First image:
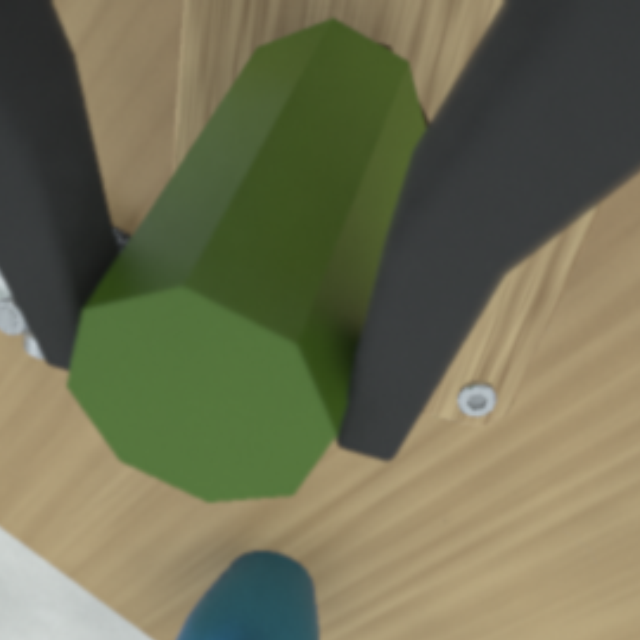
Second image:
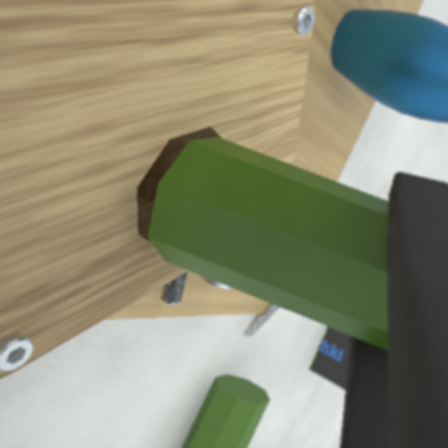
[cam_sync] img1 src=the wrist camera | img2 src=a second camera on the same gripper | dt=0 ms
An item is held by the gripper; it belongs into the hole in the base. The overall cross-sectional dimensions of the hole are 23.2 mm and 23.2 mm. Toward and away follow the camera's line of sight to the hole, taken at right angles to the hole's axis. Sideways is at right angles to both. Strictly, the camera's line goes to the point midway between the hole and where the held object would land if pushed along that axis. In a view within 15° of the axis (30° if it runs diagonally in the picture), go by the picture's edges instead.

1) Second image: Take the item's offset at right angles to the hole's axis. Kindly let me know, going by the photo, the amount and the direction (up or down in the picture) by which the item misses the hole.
Down, 1 mm
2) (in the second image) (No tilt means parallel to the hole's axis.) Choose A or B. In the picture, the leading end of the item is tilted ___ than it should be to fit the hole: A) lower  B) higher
A
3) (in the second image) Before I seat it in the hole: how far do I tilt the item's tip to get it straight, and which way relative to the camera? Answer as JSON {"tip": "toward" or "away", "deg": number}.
{"tip": "away", "deg": 10}
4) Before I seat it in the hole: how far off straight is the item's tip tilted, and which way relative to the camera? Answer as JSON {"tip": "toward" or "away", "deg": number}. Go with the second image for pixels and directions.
{"tip": "toward", "deg": 10}
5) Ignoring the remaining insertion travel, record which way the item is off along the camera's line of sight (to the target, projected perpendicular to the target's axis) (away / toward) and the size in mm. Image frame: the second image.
Toward, 1 mm
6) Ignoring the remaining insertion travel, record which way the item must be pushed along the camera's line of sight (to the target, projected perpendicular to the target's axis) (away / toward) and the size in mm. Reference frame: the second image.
Away, 1 mm
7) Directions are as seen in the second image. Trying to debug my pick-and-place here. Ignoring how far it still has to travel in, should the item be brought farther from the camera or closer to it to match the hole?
Farther
